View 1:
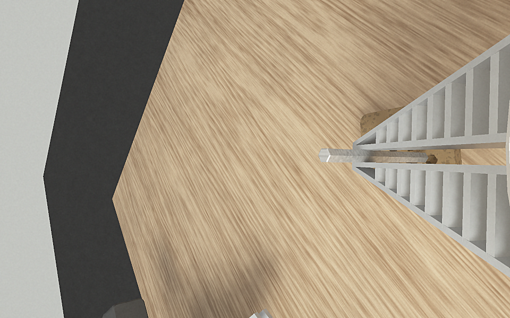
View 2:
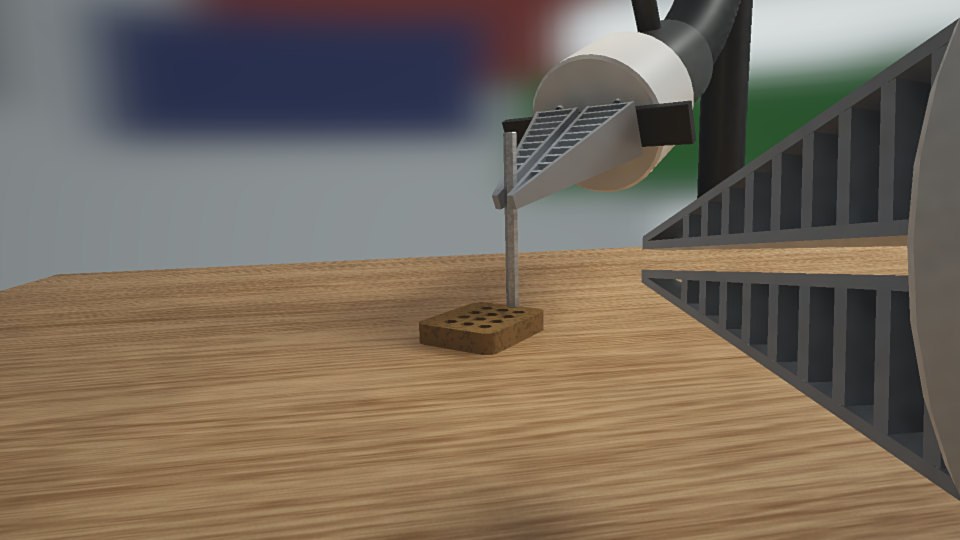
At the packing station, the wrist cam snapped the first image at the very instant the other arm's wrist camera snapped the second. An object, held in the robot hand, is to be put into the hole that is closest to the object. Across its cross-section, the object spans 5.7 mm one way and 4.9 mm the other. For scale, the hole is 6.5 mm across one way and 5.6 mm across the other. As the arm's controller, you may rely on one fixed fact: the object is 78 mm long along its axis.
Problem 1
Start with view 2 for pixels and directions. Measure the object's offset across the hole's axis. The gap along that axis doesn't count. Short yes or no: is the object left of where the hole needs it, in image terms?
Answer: Yes

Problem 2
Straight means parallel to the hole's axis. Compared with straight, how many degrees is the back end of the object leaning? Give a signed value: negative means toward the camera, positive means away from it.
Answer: -2°

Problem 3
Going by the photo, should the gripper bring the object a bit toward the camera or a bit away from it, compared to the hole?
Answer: A bit away from the camera, 1.5 mm.
